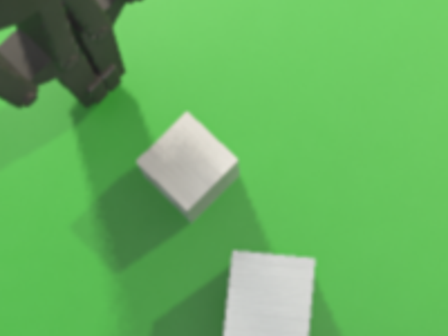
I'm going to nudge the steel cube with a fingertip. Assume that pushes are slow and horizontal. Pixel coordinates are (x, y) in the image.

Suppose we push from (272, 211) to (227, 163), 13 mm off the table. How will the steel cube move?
It slides, and turns counterclockwise by about 20° (seen from above).
